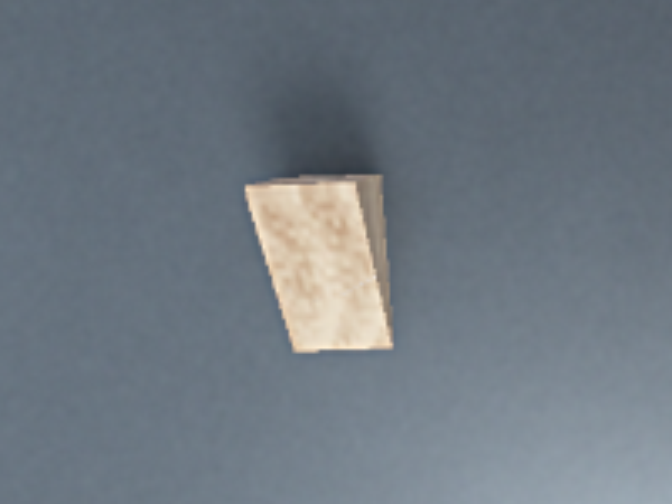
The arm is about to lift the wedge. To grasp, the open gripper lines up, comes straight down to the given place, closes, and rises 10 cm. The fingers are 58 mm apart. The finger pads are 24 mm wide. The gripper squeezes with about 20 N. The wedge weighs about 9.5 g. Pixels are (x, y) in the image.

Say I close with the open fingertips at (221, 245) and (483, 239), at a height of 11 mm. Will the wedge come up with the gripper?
Yes.
